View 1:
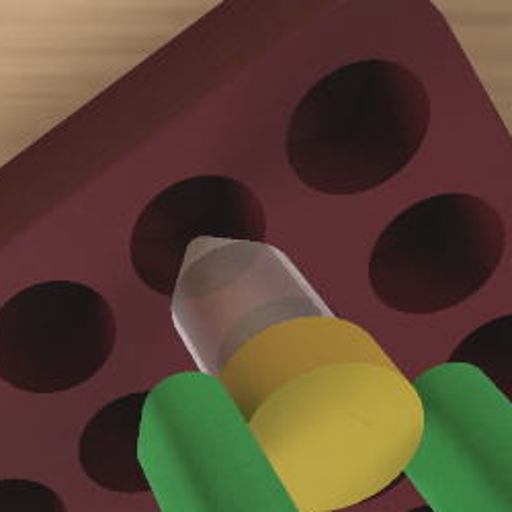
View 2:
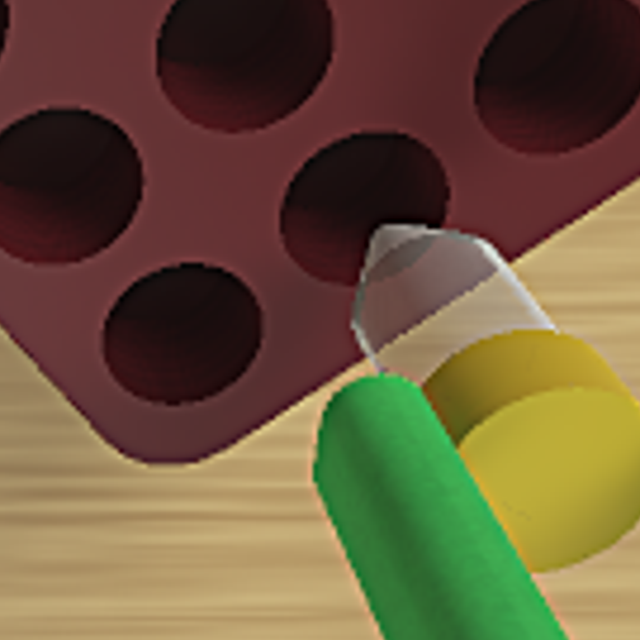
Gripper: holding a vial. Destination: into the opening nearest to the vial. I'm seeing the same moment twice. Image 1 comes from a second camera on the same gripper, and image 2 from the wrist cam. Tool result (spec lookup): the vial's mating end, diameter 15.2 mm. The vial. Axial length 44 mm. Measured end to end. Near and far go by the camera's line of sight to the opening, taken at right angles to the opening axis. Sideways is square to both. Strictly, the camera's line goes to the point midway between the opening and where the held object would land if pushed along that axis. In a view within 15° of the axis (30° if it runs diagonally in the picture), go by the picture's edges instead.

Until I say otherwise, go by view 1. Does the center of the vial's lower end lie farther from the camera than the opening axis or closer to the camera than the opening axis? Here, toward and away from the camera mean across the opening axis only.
closer
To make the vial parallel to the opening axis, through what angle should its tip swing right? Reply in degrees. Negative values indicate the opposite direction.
0
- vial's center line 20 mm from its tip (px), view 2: [452, 335]
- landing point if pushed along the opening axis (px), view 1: [189, 232]
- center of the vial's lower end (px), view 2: [389, 240]
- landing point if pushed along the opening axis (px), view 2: [374, 218]
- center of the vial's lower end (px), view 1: [201, 249]
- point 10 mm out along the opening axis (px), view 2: [392, 252]
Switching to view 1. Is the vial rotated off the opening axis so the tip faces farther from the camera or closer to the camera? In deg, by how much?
0 degrees
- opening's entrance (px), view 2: [364, 210]
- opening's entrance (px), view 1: [197, 238]
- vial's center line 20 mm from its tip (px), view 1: [252, 324]
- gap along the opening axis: 5.3 mm
